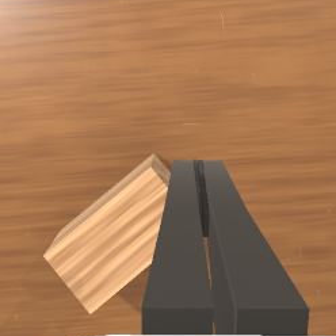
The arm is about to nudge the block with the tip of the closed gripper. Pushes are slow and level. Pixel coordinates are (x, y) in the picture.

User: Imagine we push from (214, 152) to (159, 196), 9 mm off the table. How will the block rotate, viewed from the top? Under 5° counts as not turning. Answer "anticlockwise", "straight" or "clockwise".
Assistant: straight
